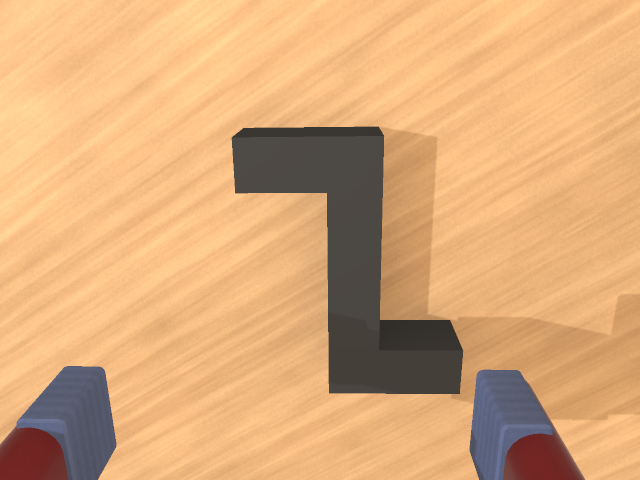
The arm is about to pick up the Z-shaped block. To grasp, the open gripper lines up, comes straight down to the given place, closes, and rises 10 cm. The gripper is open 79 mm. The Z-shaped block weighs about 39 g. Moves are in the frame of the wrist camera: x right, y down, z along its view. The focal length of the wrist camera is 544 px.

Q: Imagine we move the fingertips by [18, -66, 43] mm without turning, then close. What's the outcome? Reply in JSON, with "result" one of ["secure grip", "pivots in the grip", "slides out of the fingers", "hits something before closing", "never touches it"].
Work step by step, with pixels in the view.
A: Open fingertips: [225, 143] and [491, 142]
Their height above the table: 7 mm
Way in: clear.
The fingers overlap it by 14 mm from their tips.
Width at the pads: 42 mm
Once gripped, the pads press on it head-on.
Weight: about 39 g
Center of mass: [353, 262], 38 mm horizontally from the middle of where it's gripped
The pads can hold that.
Answer: {"result": "secure grip"}
